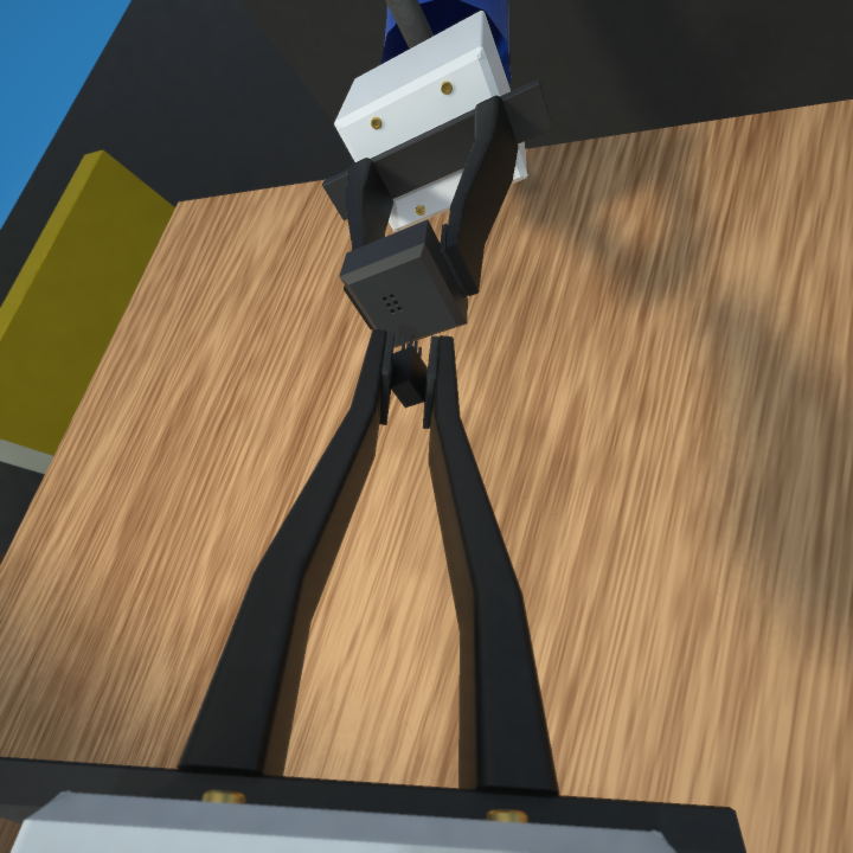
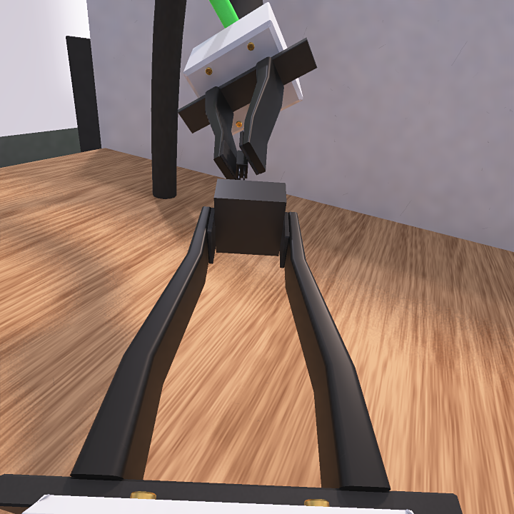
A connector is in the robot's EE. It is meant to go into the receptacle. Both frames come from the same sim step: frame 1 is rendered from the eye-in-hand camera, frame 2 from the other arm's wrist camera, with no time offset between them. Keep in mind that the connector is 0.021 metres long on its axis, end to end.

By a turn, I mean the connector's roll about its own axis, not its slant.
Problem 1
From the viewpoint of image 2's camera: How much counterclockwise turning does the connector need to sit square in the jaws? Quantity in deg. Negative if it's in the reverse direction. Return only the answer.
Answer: 32
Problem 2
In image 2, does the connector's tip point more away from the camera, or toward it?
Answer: toward
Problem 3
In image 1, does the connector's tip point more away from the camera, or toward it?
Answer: away
